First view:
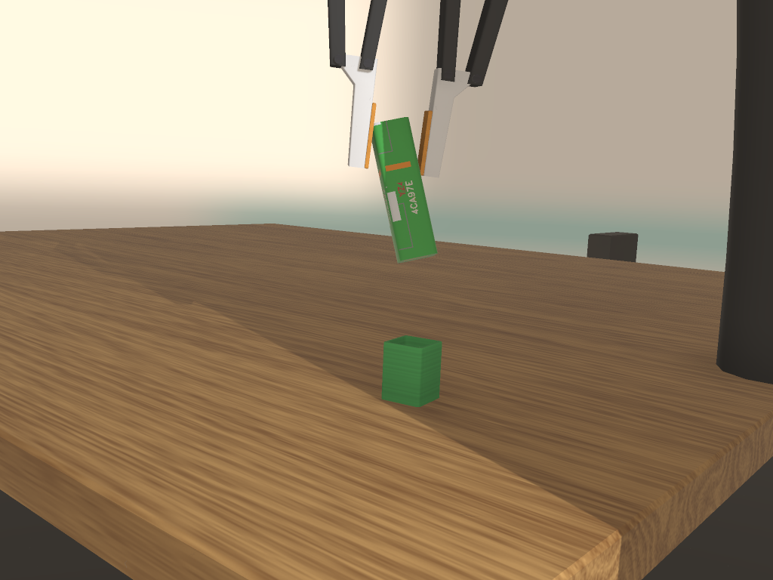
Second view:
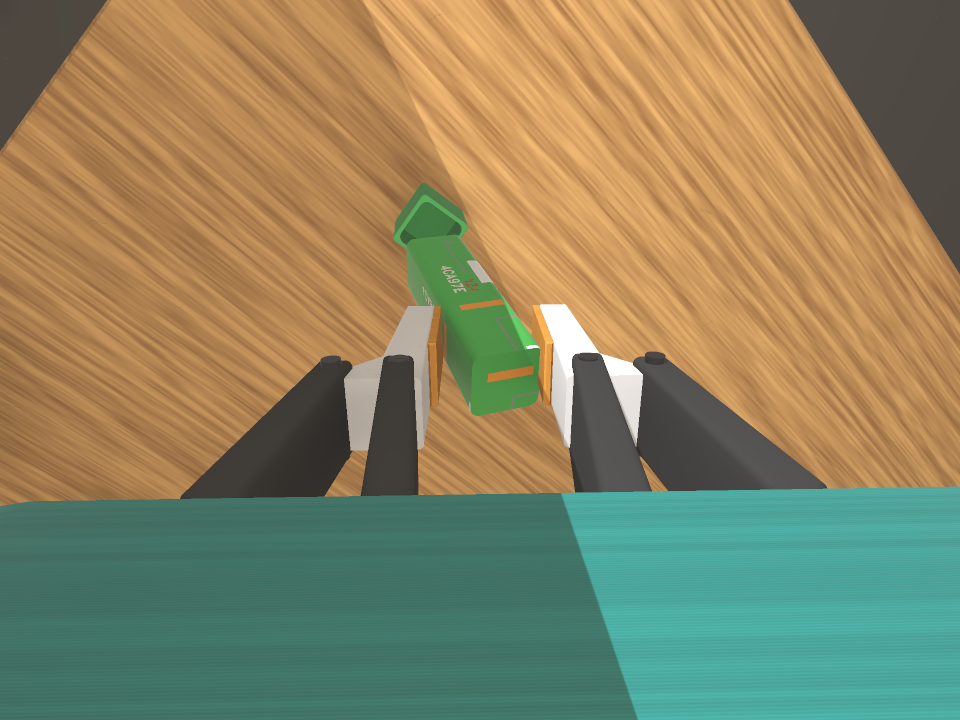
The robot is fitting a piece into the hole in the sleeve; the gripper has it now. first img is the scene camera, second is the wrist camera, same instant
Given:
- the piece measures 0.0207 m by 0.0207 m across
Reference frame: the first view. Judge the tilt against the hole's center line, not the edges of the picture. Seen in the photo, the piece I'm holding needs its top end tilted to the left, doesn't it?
No
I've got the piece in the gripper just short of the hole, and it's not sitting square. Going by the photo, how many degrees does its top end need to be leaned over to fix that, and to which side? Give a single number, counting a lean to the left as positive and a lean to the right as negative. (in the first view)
-15°
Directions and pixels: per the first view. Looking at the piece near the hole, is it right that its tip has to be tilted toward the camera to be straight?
No
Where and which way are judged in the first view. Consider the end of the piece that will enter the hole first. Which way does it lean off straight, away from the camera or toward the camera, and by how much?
Toward the camera, 9°
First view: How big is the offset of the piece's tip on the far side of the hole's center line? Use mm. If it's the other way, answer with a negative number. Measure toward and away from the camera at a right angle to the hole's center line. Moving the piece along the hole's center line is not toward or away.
-0.1
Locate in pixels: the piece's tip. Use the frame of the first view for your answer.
[417, 258]
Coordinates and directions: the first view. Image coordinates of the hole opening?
[413, 341]
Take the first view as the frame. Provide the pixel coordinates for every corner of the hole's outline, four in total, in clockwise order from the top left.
[386, 341], [406, 335], [439, 341], [420, 347]
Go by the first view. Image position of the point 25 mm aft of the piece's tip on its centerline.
[407, 213]
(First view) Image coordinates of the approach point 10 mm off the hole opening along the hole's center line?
[414, 323]
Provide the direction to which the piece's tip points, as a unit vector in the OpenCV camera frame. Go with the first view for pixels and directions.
[0.21, 0.98, -0.03]
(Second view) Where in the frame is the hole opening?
[430, 233]
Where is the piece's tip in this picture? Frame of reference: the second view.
[434, 262]
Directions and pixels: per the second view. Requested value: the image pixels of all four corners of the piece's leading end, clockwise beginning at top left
[406, 239], [461, 233], [460, 283], [407, 290]
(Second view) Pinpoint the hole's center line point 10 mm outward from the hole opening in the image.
[431, 238]
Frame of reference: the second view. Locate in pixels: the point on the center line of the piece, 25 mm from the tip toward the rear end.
[454, 295]
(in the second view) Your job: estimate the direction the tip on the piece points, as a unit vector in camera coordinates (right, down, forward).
[-0.33, -0.56, 0.76]
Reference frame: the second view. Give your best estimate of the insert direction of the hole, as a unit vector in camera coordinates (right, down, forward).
[-0.10, -0.42, 0.90]
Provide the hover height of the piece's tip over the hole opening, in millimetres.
46.2
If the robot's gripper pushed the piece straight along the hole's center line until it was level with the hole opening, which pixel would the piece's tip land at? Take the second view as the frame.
[430, 232]
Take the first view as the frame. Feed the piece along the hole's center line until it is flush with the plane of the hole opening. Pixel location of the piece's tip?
[413, 341]
